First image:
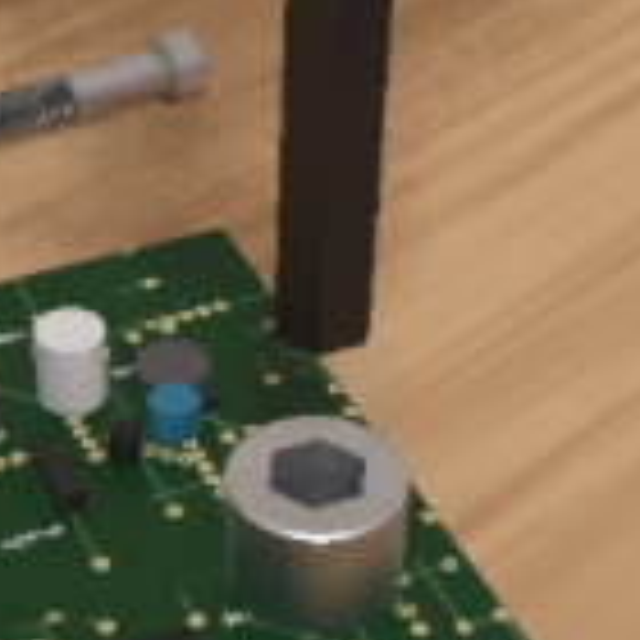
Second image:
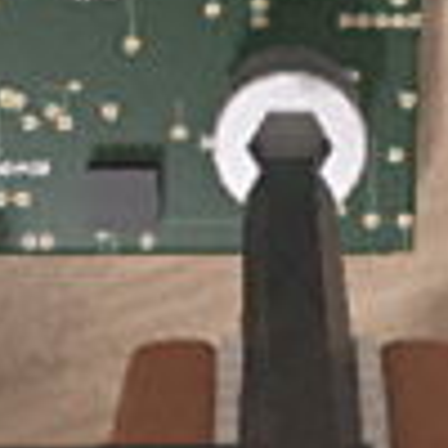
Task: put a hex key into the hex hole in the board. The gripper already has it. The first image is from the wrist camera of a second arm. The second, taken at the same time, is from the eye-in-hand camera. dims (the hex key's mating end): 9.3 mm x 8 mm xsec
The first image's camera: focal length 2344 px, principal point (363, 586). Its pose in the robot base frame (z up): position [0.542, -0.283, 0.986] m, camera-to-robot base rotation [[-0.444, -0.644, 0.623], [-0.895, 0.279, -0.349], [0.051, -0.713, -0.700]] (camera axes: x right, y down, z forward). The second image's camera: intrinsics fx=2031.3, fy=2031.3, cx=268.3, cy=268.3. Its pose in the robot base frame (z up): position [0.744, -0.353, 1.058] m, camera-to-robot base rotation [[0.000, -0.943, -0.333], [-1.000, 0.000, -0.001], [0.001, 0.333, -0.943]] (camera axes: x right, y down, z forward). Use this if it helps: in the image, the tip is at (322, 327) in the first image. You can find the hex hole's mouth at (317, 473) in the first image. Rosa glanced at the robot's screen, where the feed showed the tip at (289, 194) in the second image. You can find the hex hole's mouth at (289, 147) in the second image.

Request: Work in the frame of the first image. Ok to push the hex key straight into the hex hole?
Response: Yes. It's lined up and straight, so guide it straight in.
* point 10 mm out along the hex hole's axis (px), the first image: (321, 388)
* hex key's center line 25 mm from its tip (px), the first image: (336, 73)
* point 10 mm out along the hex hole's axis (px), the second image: (290, 174)
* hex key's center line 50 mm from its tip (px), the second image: (298, 387)
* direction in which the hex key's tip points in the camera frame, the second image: [0.00, -0.33, 0.94]
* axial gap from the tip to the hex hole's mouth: 16.8 mm
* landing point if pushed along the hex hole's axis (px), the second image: (287, 148)
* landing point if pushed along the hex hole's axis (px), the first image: (315, 474)
